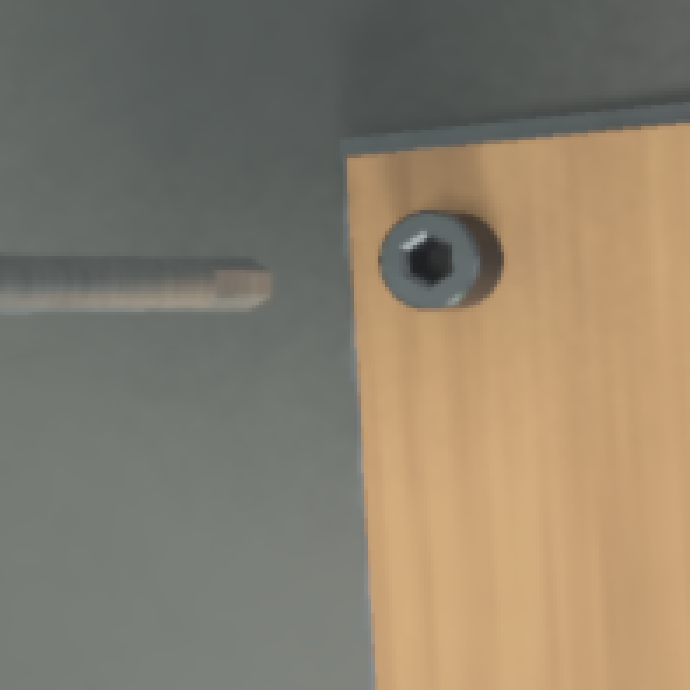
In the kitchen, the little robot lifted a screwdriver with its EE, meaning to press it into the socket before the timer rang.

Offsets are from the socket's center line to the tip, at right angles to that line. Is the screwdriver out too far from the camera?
No
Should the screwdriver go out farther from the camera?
Yes
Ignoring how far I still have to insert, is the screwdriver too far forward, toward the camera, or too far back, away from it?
It's too far forward.
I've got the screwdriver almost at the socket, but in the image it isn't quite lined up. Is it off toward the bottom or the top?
bottom
